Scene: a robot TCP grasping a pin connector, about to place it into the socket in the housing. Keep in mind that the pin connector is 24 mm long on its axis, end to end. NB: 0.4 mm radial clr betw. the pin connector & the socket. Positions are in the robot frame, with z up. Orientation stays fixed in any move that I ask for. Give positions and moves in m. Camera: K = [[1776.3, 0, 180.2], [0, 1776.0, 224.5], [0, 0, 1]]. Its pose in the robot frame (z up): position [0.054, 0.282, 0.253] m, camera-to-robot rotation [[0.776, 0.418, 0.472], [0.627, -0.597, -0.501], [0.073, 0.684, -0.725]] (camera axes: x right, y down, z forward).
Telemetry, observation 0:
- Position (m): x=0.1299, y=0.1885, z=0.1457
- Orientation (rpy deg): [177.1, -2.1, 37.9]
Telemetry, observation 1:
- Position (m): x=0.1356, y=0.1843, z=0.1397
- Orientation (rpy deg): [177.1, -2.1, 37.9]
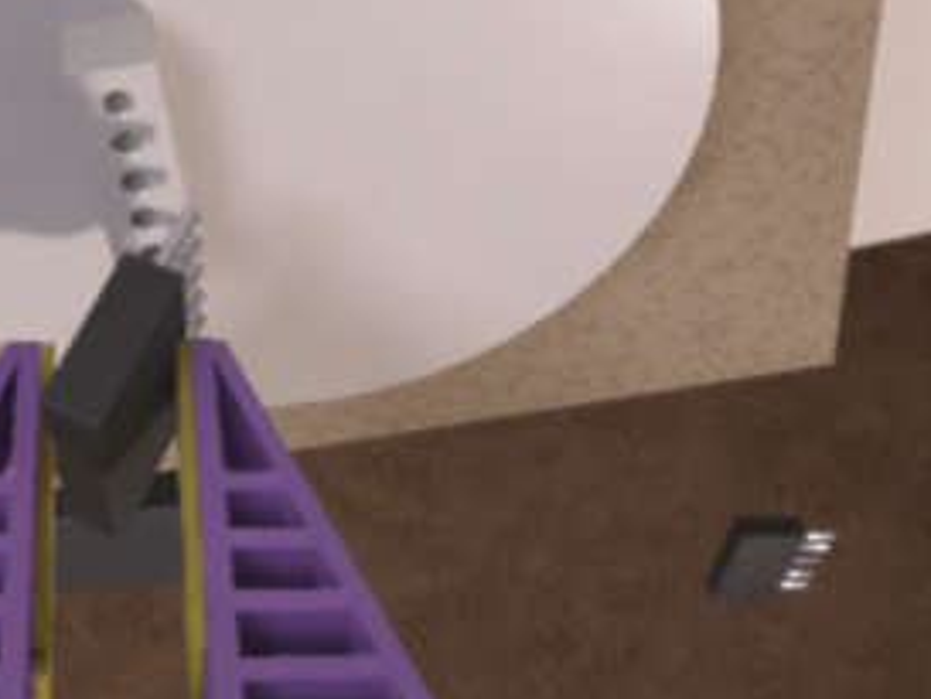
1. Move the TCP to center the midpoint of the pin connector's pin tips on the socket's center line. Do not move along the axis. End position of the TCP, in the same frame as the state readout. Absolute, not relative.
x=0.1268, y=0.1866, z=0.1397
